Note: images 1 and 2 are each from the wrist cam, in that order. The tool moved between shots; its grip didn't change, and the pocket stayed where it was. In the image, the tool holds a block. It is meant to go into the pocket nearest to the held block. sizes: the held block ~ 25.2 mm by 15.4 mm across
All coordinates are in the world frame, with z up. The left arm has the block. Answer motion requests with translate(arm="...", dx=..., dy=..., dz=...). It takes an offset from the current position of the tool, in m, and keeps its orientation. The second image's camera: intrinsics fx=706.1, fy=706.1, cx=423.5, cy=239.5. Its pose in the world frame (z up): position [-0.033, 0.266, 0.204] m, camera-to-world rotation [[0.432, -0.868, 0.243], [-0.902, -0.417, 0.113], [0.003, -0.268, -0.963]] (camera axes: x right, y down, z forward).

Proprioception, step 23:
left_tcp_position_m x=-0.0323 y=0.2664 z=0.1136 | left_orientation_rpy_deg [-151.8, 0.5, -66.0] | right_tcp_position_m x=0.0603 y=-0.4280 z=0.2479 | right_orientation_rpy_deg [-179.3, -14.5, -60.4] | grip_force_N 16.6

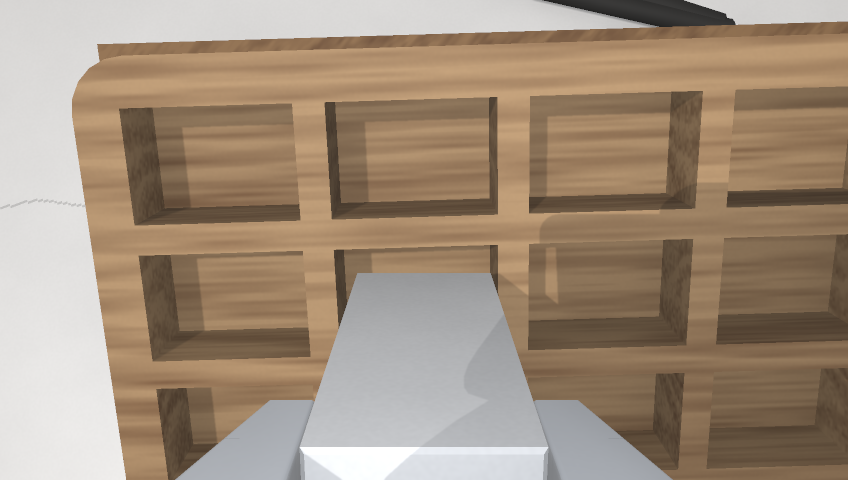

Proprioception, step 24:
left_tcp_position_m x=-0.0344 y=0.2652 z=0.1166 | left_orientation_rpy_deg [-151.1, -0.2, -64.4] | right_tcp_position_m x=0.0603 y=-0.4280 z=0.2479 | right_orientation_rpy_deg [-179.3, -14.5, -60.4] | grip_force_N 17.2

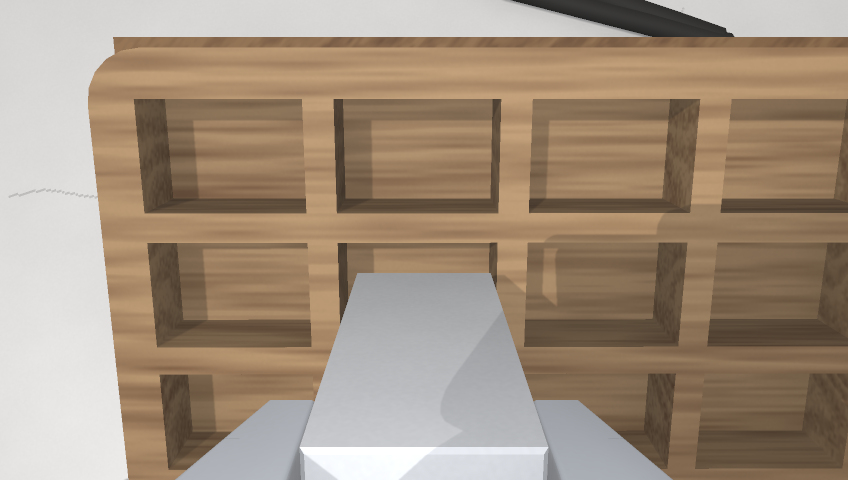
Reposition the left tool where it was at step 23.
translate(arm="left", dx=0.0021, dy=0.0012, dz=-0.0030)
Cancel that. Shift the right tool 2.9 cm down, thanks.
translate(arm="right", dx=0.0000, dy=0.0000, dz=-0.0290)
